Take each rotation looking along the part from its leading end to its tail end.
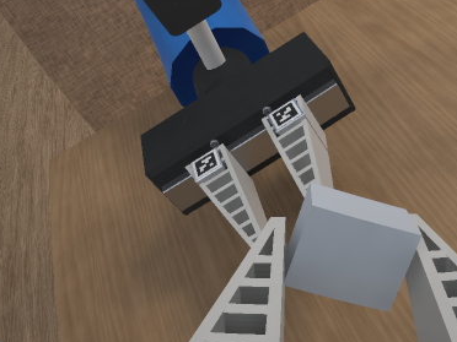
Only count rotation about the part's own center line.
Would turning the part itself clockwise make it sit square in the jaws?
Yes
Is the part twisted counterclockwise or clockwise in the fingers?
Counterclockwise
